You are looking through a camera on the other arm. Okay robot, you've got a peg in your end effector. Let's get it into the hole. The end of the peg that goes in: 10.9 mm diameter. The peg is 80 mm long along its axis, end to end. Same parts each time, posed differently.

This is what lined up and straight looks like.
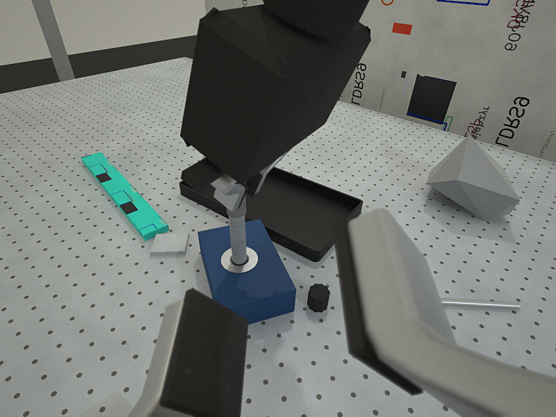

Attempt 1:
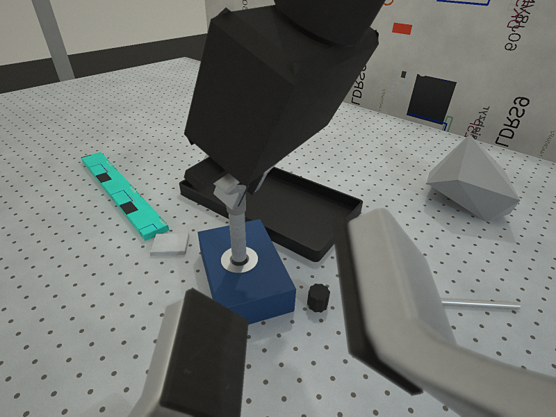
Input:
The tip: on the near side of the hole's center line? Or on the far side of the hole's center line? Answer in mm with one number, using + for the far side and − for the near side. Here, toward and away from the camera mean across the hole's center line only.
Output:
0.5
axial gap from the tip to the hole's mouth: 1.8 mm

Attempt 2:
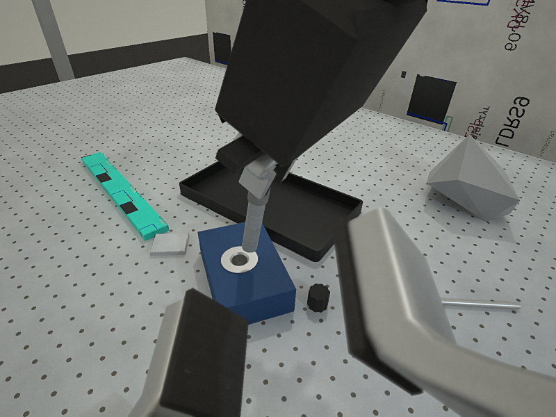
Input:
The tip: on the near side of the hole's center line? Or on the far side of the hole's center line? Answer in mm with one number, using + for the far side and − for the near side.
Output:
-6.0
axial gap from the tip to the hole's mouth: 17.4 mm

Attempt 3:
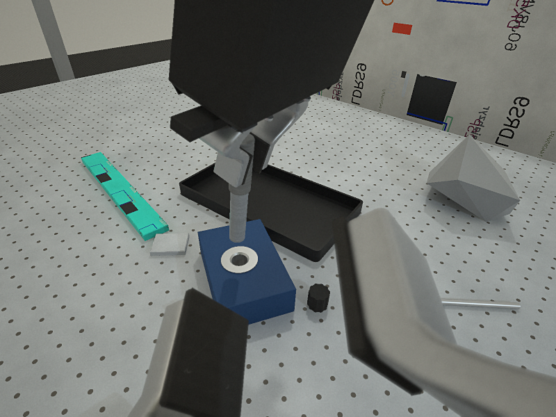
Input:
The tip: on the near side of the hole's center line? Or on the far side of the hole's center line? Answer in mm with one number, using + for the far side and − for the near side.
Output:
-5.3
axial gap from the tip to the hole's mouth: 27.2 mm

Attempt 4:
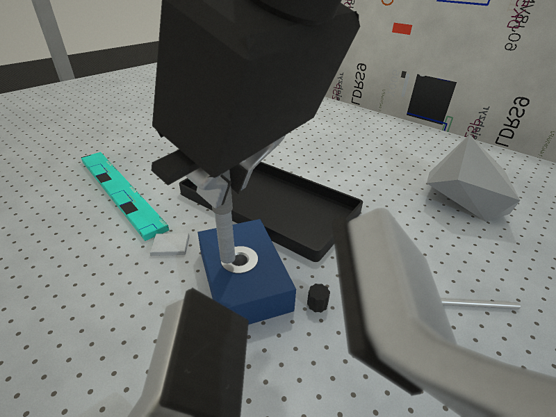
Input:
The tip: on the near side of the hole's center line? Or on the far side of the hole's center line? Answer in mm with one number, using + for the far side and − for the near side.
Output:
-5.3
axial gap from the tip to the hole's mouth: 7.2 mm

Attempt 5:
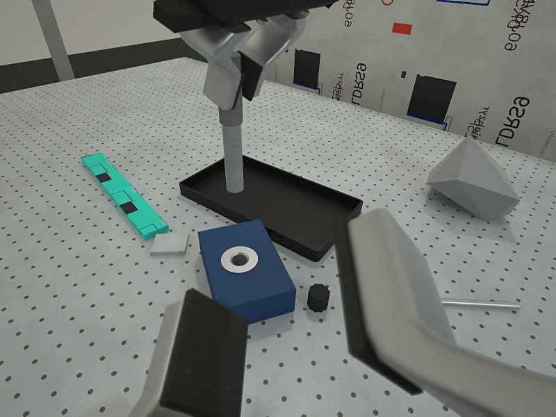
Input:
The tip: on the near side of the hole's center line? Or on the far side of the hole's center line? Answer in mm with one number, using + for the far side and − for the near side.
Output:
0.0
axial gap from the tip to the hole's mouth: 63.9 mm

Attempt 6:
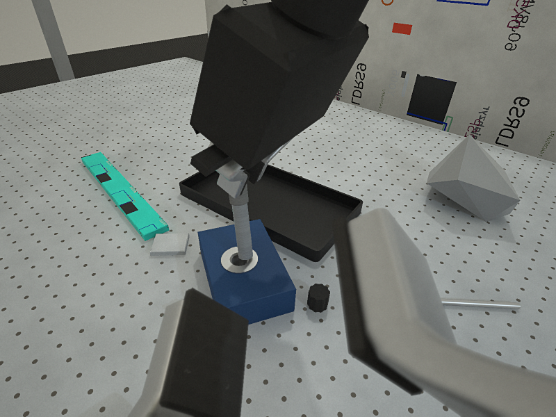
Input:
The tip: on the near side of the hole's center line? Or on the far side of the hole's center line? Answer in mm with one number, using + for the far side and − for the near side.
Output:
0.7
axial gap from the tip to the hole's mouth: 2.0 mm

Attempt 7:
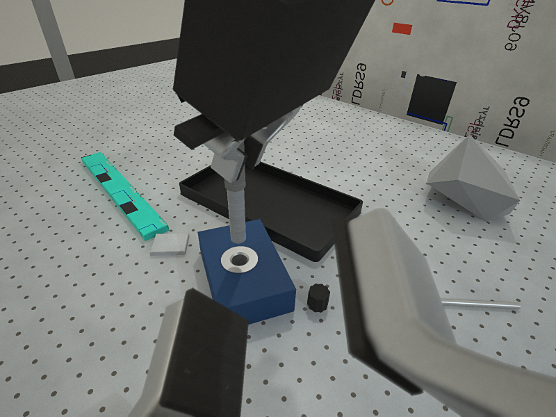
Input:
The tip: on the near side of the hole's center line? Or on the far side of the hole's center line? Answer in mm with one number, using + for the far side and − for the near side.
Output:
-0.4
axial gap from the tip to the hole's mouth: 21.2 mm
